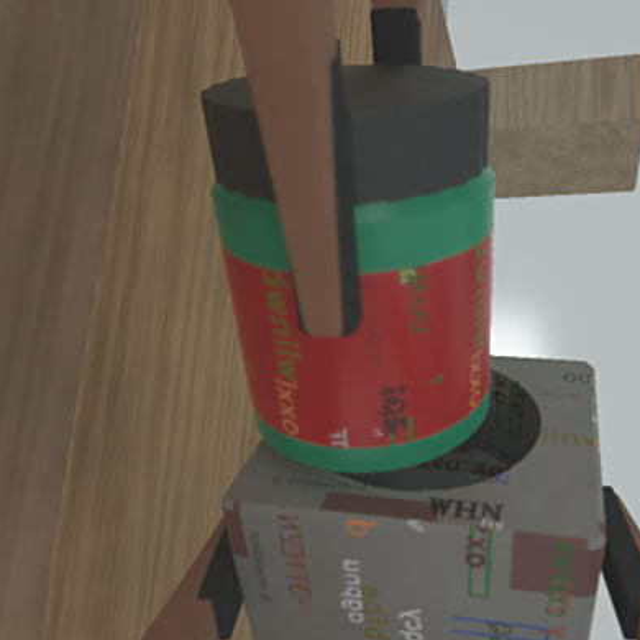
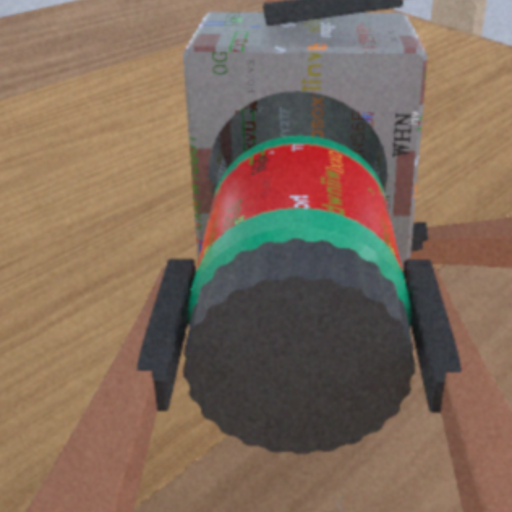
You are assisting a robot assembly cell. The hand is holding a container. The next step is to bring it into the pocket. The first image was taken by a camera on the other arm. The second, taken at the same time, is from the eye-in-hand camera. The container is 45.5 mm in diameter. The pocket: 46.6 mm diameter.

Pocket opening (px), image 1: (422, 415)
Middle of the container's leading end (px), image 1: (373, 406)
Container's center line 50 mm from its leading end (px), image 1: (351, 144)
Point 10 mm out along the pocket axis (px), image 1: (421, 371)
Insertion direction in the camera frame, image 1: [0.02, 0.85, 0.52]
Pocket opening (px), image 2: (297, 175)
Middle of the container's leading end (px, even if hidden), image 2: (299, 211)
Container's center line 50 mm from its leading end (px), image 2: (299, 339)
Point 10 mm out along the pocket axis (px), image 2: (296, 194)
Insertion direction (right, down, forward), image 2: [0.02, -0.43, 0.90]
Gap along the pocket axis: 1.5 mm
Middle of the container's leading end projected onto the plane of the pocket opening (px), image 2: (299, 208)
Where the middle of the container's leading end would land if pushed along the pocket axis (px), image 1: (373, 412)
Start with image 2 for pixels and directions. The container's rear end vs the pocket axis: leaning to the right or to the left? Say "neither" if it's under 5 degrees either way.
neither
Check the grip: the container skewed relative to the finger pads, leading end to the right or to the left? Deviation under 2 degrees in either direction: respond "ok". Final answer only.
ok
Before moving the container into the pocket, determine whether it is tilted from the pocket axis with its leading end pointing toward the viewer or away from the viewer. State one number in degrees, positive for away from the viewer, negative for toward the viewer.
0
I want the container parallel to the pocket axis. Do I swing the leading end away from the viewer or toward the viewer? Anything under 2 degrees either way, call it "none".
none
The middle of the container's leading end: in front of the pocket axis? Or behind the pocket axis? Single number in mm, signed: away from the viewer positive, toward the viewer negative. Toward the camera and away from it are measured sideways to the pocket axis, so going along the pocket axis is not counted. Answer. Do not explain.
9.7
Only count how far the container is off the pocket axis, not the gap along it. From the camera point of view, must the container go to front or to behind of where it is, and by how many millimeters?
To front, 9.7 mm
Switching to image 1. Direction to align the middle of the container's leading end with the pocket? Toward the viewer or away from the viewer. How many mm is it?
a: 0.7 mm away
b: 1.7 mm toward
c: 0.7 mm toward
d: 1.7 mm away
b
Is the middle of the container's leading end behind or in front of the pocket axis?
Behind
